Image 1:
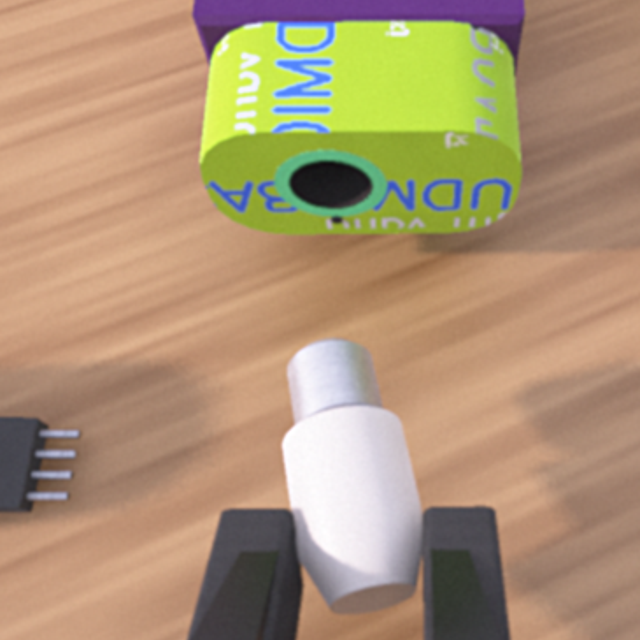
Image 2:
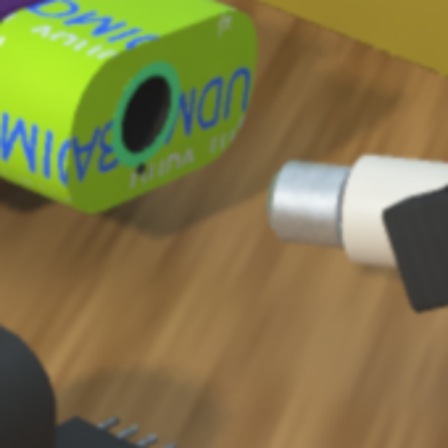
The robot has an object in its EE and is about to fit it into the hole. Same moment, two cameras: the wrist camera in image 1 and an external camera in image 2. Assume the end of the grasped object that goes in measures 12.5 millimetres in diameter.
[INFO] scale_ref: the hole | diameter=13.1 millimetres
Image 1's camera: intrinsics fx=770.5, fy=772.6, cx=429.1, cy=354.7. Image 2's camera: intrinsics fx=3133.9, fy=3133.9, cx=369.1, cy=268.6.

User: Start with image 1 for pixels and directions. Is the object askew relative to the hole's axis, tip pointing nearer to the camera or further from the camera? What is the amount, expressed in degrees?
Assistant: 12 deg further

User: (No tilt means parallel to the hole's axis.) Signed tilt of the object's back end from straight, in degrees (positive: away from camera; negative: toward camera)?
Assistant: -12°

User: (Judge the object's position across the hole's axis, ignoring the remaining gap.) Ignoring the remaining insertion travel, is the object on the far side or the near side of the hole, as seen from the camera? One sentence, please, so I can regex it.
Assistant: It is on the far side.

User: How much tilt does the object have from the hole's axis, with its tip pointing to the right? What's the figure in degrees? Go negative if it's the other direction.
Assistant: -10

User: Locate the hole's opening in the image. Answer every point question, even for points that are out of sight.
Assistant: [331, 185]

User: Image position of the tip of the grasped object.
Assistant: [328, 355]

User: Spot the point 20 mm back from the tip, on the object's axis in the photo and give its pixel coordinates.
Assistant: [350, 476]

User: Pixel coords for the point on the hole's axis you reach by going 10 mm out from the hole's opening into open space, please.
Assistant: [329, 241]

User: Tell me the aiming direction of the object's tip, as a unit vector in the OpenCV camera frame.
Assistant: [-0.22, -0.81, 0.54]

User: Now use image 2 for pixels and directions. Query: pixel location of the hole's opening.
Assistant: [146, 114]

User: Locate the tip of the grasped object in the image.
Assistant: [277, 200]

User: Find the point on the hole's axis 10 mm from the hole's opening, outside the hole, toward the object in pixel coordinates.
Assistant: [197, 134]

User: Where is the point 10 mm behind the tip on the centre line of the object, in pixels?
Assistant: [338, 206]

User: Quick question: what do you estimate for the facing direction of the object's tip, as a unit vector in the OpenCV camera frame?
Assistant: [-0.93, -0.11, 0.36]

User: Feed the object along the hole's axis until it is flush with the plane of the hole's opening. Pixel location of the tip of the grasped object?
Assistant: [141, 144]

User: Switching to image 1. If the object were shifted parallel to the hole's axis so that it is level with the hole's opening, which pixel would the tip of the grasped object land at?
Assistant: [333, 204]

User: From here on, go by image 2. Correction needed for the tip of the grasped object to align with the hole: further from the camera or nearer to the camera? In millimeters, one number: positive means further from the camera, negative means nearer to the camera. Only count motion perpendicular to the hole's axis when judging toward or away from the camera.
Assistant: -2

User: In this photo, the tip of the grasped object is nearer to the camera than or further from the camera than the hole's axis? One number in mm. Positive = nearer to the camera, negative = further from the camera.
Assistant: -2
